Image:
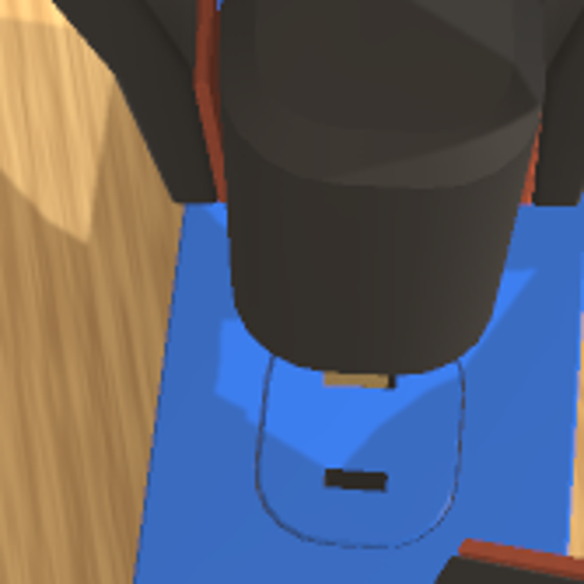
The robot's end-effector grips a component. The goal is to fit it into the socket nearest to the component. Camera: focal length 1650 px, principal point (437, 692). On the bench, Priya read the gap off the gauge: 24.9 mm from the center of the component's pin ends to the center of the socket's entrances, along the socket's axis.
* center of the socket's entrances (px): (360, 428)
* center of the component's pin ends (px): (355, 323)
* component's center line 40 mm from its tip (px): (377, 67)
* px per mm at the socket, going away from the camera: 8.1
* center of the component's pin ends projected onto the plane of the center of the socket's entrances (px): (360, 428)
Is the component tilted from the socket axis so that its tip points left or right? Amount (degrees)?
left, 4°
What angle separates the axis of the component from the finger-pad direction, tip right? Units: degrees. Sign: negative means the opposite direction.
-5
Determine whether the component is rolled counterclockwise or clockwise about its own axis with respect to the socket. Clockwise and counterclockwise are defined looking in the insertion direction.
counterclockwise
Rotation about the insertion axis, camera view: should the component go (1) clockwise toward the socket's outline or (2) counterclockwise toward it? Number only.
1
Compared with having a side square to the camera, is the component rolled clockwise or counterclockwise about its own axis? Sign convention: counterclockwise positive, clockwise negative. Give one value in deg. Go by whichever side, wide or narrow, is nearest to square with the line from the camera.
3
